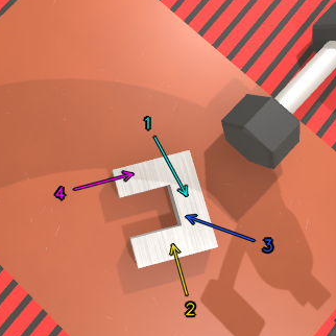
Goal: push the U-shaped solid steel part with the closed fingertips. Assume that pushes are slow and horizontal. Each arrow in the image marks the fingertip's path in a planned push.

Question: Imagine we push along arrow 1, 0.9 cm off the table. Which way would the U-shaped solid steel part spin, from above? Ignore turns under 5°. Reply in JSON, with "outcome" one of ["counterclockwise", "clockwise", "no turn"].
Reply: {"outcome": "clockwise"}
